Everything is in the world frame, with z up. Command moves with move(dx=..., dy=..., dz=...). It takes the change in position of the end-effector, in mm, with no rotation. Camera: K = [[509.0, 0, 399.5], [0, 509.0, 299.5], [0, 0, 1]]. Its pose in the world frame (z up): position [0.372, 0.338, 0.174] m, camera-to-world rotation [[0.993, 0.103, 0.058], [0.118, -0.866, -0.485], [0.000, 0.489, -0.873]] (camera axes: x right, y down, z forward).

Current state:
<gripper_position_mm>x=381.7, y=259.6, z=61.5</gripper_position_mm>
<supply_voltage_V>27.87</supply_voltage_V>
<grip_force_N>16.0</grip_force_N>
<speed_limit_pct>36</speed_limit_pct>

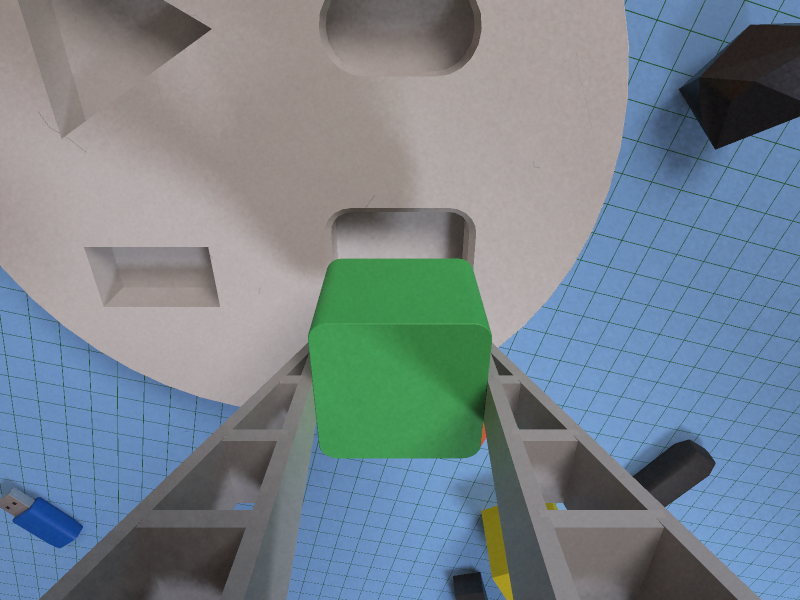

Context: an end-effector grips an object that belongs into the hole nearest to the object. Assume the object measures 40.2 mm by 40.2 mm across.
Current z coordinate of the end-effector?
61.5 mm
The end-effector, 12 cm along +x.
move(dx=120.0, dy=0.0, dz=0.0)
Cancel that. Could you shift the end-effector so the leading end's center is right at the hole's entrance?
move(dx=0.3, dy=-1.5, dz=-31.0)
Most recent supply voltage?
27.87 V
